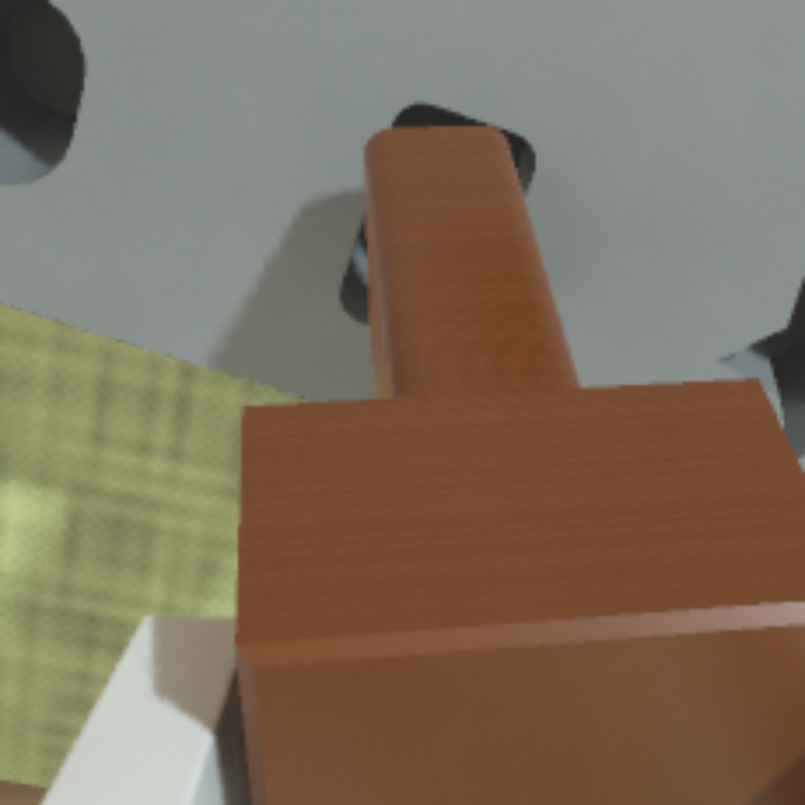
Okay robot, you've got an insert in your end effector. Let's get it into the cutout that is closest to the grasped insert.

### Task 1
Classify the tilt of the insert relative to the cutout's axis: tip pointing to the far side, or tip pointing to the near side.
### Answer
near side
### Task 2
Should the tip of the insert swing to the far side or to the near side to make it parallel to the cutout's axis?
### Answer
far side
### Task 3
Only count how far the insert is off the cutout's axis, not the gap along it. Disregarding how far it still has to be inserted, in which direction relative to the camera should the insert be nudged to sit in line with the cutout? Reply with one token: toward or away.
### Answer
away
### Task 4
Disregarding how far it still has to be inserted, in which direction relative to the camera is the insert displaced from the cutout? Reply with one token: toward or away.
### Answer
toward
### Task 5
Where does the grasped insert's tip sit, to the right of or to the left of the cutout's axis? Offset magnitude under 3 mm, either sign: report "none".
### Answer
none
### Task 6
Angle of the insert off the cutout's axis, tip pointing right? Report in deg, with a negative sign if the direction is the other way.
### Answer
-11
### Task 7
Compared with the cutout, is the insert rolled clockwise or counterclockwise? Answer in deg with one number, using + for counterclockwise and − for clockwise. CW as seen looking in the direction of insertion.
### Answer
18
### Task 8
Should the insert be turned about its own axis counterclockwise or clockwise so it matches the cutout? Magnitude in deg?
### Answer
clockwise, 18 deg
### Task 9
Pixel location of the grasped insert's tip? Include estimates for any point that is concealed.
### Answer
[436, 234]
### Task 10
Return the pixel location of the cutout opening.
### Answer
[435, 230]
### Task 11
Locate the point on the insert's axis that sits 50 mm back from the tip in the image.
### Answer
[485, 499]
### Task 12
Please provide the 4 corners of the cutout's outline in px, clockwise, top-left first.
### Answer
[401, 94], [545, 143], [467, 357], [332, 313]
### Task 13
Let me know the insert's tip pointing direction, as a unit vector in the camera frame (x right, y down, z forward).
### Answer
[-0.14, -0.54, 0.83]
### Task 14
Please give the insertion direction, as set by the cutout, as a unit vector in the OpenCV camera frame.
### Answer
[0.01, -0.43, 0.90]
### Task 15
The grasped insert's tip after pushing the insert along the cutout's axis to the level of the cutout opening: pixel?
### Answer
[440, 216]
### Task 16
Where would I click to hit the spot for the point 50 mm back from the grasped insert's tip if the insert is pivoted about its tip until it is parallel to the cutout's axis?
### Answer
[390, 435]
